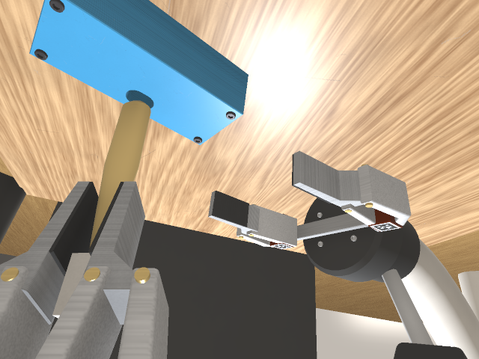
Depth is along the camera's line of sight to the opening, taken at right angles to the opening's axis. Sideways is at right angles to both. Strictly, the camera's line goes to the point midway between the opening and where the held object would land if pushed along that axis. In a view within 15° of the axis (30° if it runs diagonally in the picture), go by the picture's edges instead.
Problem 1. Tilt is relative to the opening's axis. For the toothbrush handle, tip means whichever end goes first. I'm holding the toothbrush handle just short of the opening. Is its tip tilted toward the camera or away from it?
Away from the camera.

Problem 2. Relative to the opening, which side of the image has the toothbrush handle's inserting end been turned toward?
Left

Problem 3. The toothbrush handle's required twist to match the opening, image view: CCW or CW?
CW

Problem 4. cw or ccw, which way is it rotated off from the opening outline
ccw

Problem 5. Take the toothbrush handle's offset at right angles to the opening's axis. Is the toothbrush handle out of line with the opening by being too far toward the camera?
Yes
